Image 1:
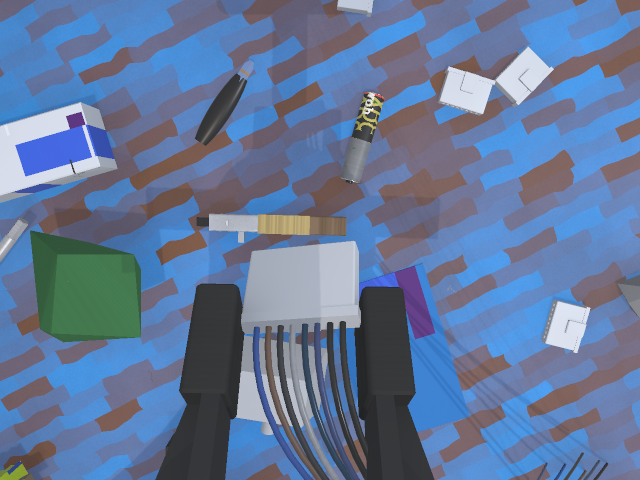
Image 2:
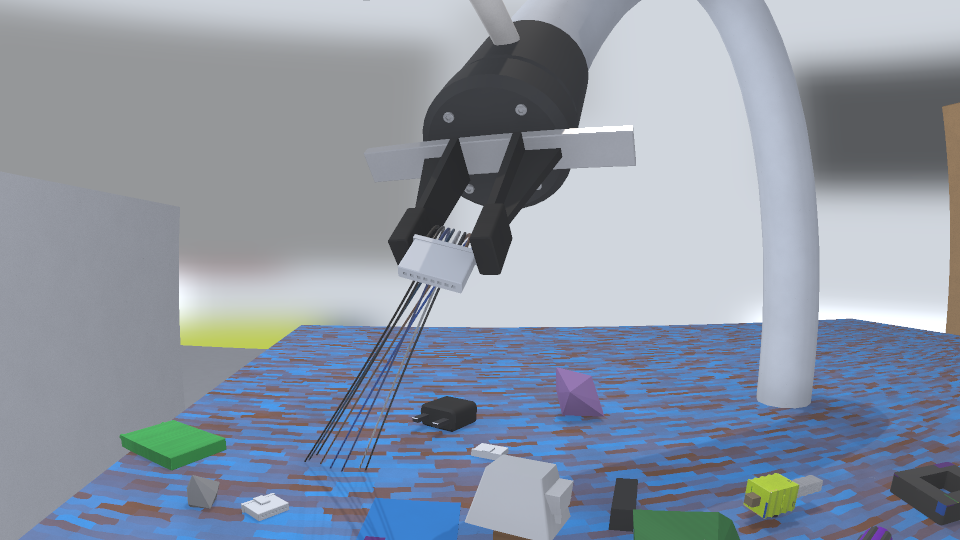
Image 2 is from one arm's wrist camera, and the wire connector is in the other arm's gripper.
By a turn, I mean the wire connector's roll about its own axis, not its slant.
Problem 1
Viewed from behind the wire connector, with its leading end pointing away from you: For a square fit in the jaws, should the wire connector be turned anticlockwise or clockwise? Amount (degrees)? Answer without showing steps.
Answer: 17 degrees clockwise

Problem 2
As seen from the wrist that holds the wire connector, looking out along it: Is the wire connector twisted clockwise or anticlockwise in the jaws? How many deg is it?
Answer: 17 degrees anticlockwise

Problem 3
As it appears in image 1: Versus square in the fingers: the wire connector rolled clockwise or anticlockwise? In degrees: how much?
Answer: 17 degrees anticlockwise

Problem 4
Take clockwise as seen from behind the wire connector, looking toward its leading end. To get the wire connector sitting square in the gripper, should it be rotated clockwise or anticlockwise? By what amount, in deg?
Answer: 17 degrees clockwise
